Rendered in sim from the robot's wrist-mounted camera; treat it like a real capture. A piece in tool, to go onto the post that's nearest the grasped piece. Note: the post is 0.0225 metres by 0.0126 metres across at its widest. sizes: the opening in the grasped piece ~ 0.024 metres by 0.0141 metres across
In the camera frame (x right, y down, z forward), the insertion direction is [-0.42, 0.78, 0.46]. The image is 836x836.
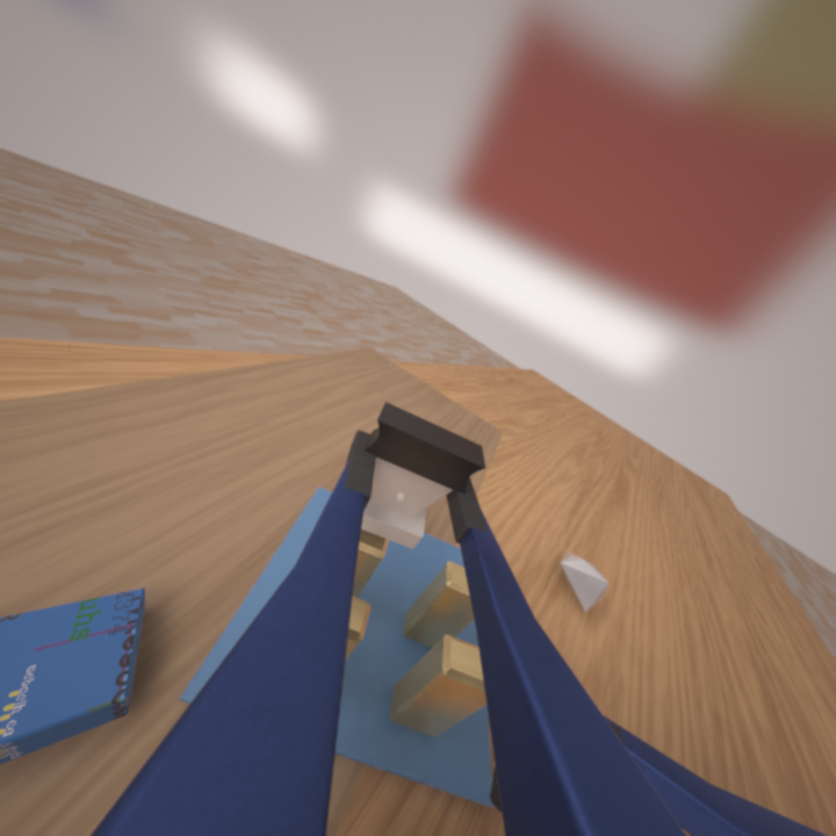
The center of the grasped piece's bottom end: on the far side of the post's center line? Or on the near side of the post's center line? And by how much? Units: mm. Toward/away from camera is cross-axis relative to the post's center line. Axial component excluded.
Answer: 8.7 mm to the far side

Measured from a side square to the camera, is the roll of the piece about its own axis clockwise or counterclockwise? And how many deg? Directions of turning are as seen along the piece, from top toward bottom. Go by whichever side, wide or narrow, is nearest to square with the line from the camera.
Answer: 12° counterclockwise

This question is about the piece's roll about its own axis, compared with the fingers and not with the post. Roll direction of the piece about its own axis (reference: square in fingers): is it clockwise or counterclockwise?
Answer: clockwise

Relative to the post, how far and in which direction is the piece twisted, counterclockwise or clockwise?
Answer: It's twisted 2° counterclockwise.

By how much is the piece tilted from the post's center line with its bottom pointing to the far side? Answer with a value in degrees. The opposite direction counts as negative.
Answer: 0

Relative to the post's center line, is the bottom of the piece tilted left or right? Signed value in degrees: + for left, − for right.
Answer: 0

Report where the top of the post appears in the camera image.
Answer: (364, 534)

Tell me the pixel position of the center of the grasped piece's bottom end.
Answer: (385, 517)

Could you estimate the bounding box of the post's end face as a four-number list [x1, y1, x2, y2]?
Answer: [340, 517, 386, 551]

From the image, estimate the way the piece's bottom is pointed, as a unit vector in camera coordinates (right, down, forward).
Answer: [-0.42, 0.78, 0.46]

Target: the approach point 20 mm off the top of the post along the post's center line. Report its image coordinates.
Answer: (381, 503)

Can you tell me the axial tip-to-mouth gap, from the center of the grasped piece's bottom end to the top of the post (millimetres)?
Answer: 5.3

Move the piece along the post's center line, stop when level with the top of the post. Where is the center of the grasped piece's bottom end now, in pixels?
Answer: (381, 524)
